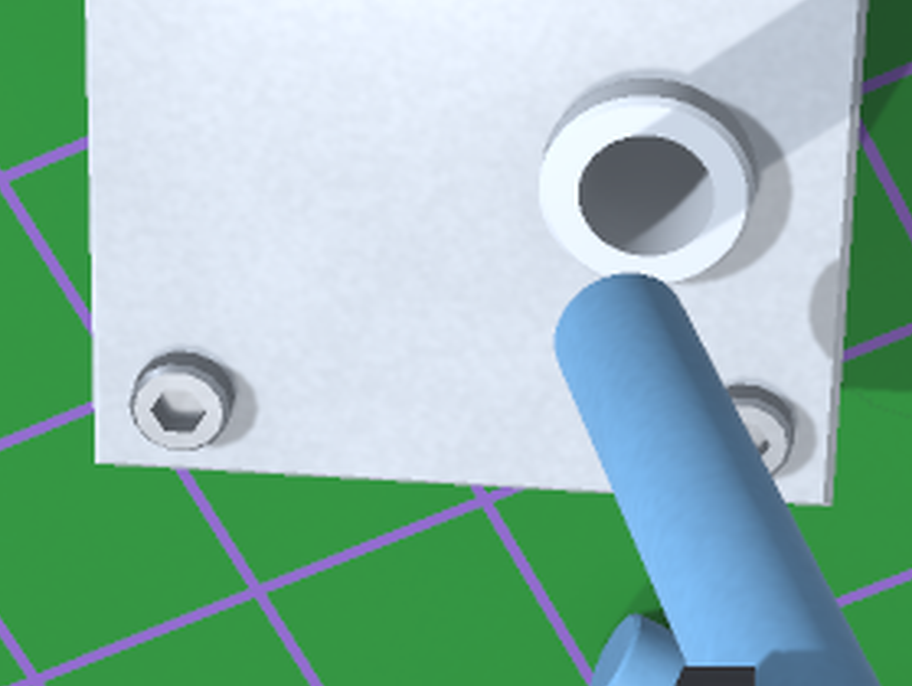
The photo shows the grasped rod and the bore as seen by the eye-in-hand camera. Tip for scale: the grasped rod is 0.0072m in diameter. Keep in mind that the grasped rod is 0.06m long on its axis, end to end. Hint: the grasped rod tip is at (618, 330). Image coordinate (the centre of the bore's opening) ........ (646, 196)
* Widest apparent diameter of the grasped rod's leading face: 137 px
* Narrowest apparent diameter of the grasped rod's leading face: 114 px
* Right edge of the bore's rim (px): (713, 206)
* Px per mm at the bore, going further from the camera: 15.7
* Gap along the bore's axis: 10 mm
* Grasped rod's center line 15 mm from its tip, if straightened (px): (591, 496)
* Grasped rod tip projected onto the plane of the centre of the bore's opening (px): (634, 238)

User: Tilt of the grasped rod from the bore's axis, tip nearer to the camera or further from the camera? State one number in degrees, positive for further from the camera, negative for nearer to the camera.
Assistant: 5

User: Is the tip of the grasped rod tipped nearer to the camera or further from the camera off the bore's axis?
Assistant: Further

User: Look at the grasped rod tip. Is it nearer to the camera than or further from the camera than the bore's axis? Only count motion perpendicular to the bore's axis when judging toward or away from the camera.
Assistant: Further

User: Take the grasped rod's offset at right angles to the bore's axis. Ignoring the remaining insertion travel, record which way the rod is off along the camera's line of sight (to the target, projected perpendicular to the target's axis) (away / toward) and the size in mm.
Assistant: Away, 3 mm

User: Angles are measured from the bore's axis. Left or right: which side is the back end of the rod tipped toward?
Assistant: Right

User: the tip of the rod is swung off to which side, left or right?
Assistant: left
